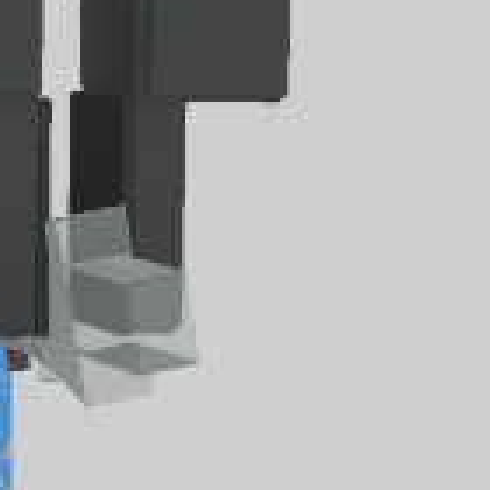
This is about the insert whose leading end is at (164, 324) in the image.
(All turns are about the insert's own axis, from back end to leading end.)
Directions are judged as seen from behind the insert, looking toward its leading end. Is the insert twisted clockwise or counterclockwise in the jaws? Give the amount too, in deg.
clockwise, 10°
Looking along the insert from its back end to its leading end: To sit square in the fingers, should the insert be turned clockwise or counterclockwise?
counterclockwise
